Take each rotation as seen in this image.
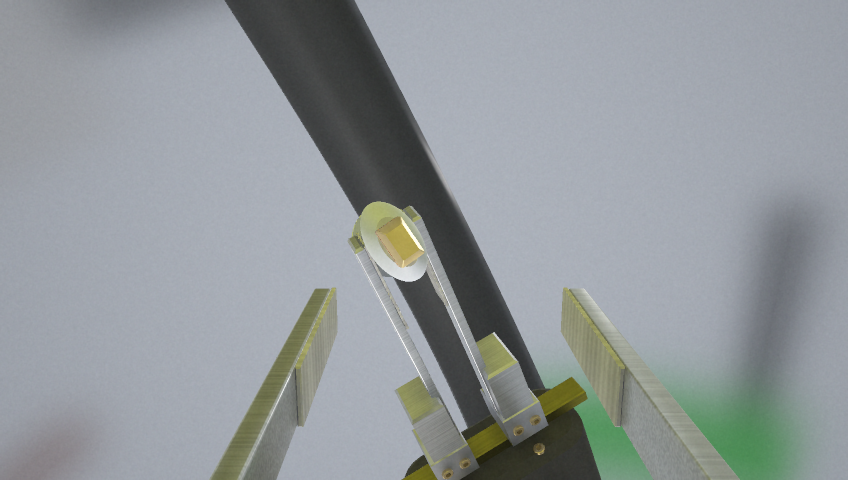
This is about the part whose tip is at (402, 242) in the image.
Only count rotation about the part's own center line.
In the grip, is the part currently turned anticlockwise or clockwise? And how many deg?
Anticlockwise, 6°
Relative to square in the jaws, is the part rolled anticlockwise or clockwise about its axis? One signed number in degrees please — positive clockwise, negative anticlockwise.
-6
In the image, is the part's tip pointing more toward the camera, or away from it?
Toward
